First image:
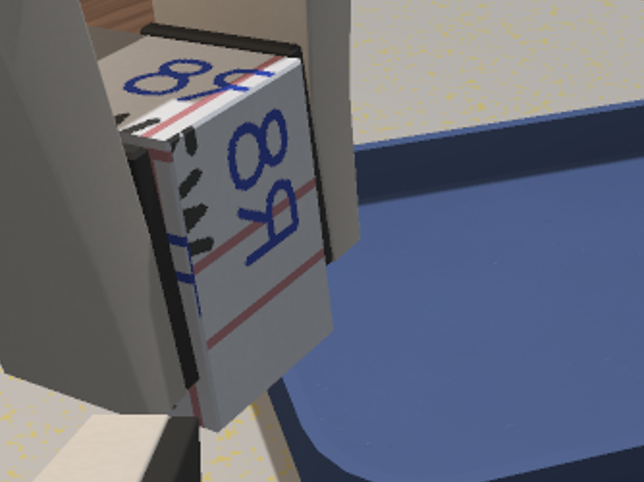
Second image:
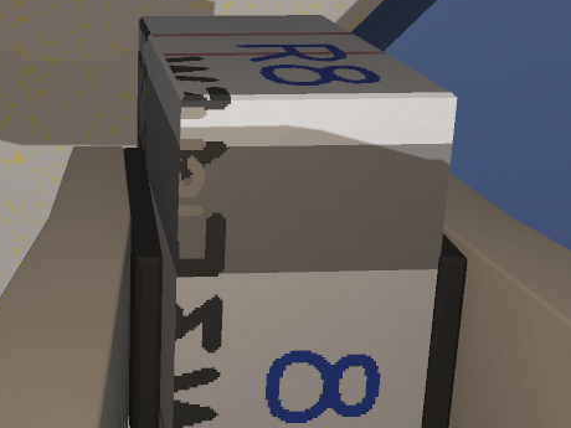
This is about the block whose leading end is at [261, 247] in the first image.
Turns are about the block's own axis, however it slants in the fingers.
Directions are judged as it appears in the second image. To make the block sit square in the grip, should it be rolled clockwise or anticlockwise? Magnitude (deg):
Clockwise, 2°
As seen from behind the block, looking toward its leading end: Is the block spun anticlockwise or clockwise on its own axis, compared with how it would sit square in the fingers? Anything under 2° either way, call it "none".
Anticlockwise
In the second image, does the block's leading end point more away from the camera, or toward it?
Away
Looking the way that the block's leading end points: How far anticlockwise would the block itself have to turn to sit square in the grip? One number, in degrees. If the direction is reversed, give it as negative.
-2
